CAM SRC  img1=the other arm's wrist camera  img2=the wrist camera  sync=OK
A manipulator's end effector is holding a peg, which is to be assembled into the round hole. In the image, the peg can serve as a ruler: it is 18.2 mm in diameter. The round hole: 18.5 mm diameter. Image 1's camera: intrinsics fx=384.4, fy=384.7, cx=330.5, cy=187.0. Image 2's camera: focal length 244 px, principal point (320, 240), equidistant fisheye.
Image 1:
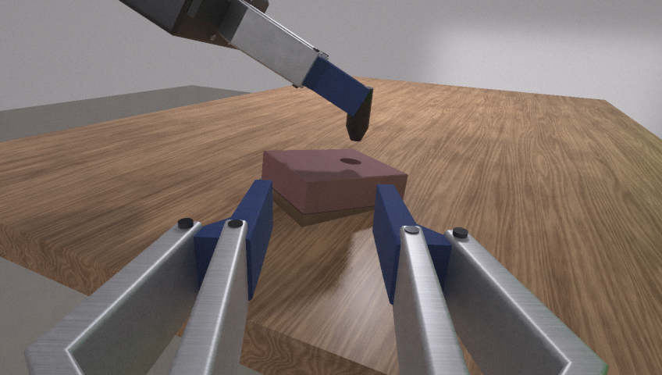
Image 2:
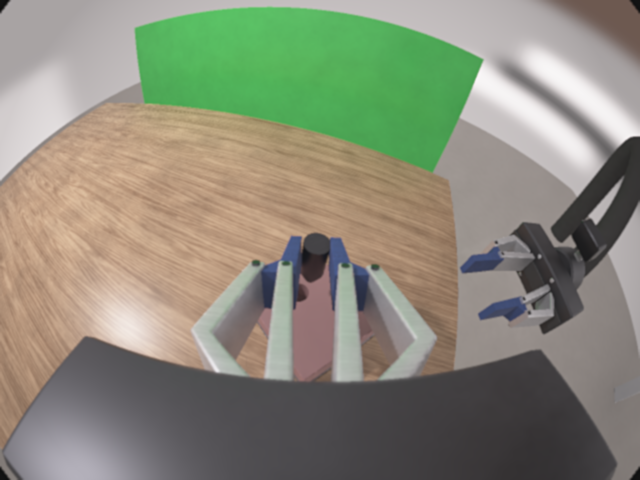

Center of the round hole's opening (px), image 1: (350, 161)
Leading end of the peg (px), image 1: (355, 139)
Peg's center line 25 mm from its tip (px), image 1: (359, 108)
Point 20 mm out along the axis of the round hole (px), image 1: (354, 138)
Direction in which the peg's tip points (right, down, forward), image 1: [-0.09, 0.92, 0.37]
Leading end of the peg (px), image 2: (310, 277)
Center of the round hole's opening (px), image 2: (298, 292)
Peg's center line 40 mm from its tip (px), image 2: (317, 244)
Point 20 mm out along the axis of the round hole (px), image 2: (298, 279)
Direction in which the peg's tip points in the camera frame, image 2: [-0.14, 0.66, 0.74]
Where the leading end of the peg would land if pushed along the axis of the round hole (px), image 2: (308, 291)
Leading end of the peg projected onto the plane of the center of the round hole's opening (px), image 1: (351, 164)
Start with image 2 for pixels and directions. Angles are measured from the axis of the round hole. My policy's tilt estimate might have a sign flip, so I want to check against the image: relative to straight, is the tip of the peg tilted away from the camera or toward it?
The tip is tilted away from the camera.
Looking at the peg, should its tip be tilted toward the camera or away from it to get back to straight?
toward
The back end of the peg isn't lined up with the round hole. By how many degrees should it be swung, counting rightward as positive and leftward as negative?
-3.1°
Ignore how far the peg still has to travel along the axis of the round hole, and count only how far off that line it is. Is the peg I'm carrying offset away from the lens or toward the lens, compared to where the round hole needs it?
It's offset away from the lens.
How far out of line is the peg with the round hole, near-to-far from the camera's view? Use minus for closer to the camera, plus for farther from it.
+1.5 mm
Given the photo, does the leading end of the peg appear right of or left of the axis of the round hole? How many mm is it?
Right, 9.1 mm
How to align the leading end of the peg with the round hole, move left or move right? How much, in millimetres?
Left, 9.1 mm
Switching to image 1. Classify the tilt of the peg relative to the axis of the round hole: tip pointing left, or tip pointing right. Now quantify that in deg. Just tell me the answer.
Right, 1.9 degrees
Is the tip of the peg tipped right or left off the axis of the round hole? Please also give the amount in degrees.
Right, 1.9 degrees
